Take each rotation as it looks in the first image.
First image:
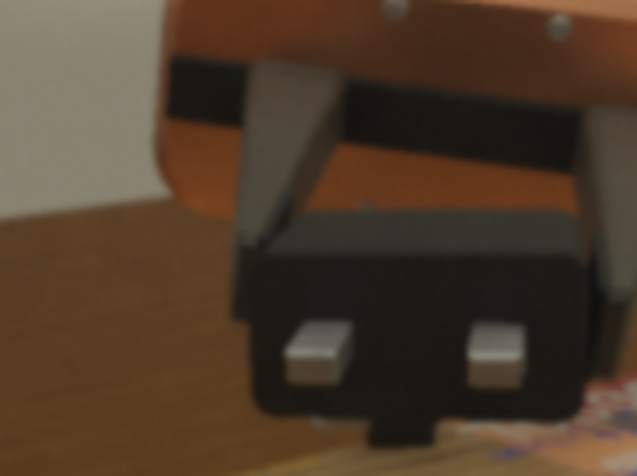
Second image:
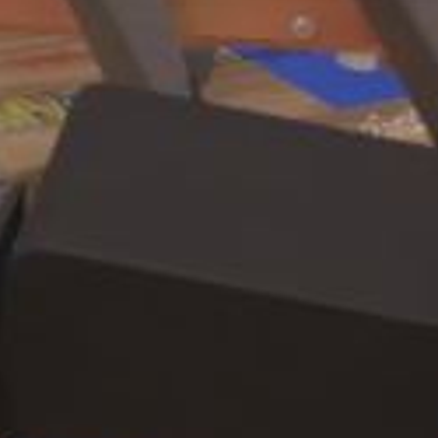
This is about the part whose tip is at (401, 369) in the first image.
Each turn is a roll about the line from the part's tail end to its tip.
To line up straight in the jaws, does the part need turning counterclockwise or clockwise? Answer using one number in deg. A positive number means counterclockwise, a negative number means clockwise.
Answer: -8.9

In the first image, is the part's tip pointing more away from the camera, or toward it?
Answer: toward
